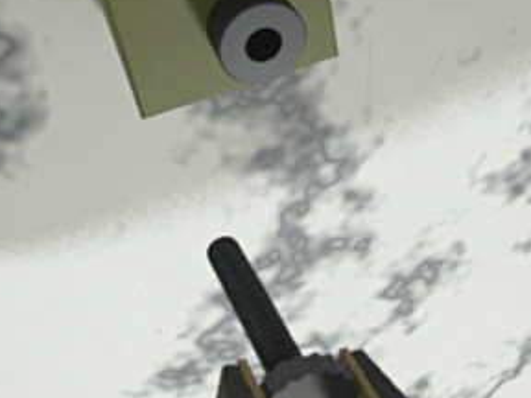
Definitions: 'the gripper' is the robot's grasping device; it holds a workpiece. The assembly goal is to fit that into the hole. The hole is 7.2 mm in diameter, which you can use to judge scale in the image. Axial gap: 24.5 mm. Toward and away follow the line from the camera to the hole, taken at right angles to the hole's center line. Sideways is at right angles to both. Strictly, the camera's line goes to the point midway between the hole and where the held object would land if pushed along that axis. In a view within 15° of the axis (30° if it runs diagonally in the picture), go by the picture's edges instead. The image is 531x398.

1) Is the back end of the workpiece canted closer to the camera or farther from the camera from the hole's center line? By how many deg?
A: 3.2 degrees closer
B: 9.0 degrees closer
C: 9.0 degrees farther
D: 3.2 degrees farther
B
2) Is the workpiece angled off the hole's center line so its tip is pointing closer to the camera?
no
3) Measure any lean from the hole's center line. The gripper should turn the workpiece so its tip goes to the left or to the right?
So the tip goes to the right.
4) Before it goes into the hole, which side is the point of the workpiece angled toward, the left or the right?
It's angled toward the left.
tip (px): (222,249)
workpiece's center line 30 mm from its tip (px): (283,362)
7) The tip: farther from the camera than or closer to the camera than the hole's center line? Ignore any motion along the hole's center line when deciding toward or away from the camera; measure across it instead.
farther
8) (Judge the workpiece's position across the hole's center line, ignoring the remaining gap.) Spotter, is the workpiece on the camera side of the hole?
No
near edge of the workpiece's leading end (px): (215,237)
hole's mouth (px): (263,45)
